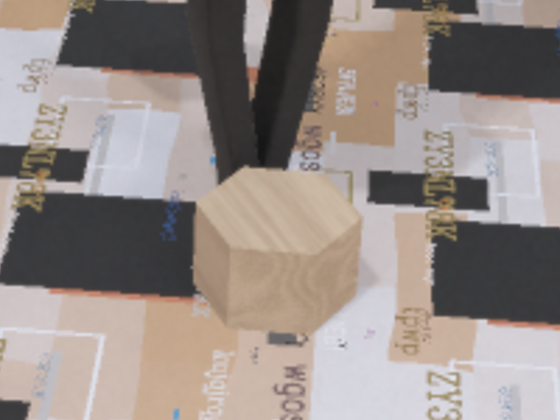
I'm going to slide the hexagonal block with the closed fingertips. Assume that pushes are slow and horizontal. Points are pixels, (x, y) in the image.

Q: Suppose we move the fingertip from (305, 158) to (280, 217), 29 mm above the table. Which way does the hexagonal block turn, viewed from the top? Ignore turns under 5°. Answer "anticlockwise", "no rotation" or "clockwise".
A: no rotation
